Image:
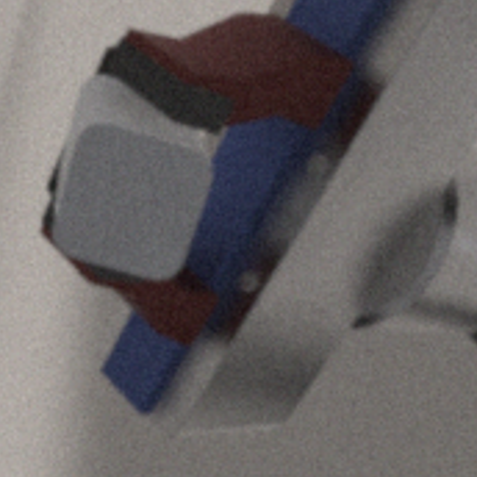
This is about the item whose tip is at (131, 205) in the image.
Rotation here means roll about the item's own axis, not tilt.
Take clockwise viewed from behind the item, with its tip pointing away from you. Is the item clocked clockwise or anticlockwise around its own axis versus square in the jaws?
clockwise
